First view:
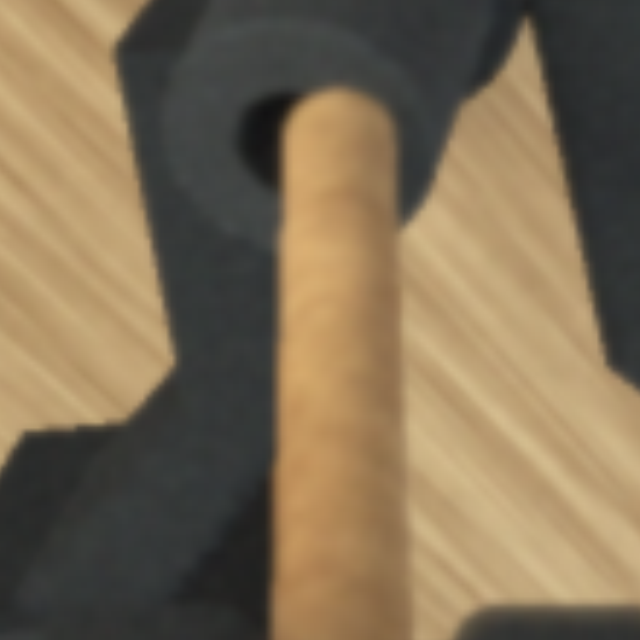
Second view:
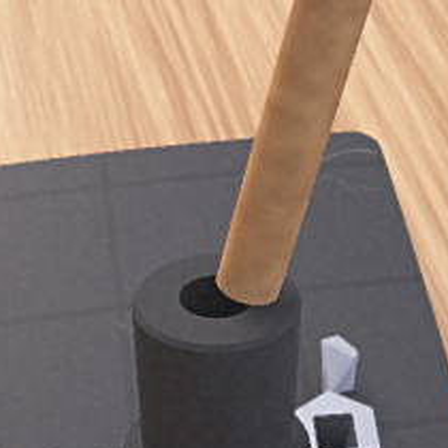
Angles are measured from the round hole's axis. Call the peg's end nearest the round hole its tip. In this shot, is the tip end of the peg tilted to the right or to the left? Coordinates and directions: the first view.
It's tilted to the left.
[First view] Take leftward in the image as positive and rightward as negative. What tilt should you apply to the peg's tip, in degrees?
-11°
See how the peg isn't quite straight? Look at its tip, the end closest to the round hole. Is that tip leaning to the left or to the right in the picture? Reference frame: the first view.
Left
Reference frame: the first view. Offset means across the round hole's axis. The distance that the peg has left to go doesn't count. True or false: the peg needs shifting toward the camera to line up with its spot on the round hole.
False
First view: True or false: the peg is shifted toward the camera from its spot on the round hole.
True
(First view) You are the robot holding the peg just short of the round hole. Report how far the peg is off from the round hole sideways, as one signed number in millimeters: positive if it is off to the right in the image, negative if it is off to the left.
+1.6 mm
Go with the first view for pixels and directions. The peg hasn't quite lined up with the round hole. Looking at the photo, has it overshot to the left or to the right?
It has overshot to the right.
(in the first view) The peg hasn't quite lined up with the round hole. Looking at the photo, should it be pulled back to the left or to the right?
It should be pulled back to the left.
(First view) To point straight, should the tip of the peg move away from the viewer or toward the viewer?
toward
